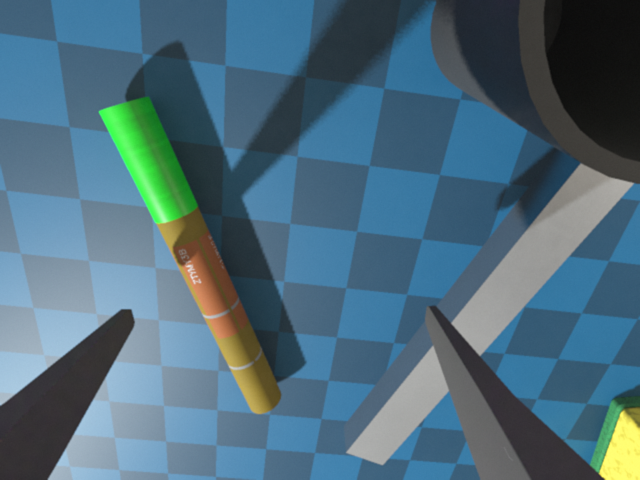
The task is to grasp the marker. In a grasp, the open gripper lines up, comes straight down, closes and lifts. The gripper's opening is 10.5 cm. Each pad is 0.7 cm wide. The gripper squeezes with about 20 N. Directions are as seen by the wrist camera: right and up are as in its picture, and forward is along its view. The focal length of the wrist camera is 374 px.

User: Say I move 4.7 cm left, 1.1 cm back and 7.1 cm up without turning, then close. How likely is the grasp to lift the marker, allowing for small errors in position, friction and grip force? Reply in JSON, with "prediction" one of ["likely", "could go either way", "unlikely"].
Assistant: {"prediction": "likely"}

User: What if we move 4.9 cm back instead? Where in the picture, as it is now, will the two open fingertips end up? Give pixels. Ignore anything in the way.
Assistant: [24, 360] and [487, 354]

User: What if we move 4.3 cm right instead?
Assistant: [254, 315] and [546, 312]
